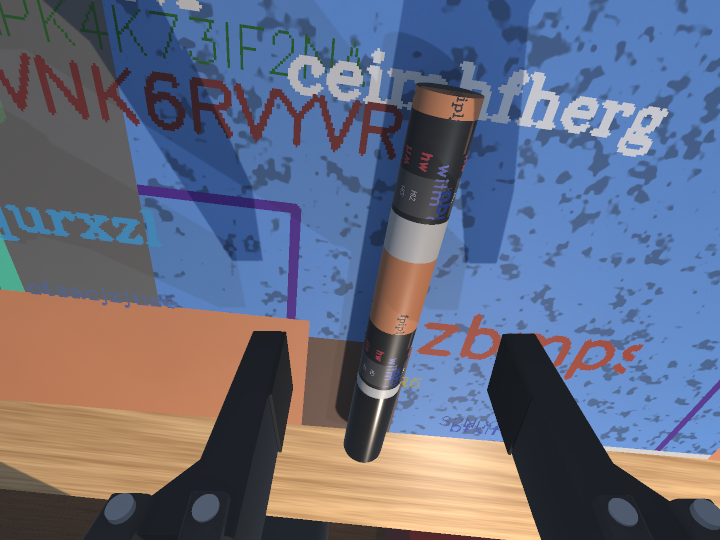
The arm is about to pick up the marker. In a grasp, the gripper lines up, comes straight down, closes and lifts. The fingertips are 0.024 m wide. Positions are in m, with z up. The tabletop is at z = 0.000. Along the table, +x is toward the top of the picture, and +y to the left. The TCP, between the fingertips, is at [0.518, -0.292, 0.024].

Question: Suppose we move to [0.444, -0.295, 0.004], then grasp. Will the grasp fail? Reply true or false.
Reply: false
